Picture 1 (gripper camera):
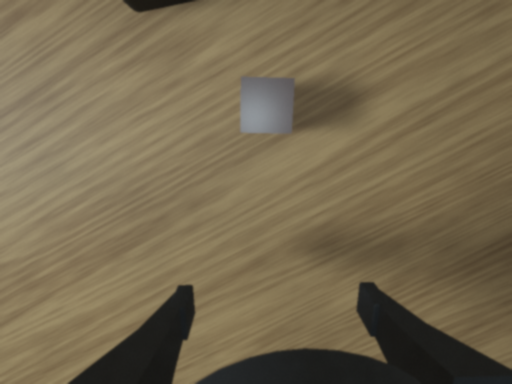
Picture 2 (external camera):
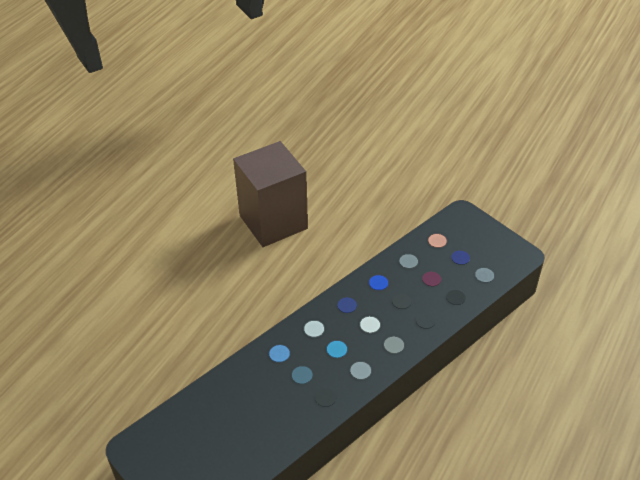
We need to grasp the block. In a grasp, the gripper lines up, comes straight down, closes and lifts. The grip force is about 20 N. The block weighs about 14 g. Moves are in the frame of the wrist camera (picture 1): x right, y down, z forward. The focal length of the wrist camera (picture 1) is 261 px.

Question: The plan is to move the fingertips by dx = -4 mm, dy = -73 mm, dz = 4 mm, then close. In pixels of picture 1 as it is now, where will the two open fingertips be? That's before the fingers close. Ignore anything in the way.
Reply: (186, 130) and (344, 129)

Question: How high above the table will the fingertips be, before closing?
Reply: 28 mm

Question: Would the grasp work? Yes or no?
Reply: Yes

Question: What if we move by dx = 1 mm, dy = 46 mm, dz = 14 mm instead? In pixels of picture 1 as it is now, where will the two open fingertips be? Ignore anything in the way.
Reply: (203, 382) and (347, 379)
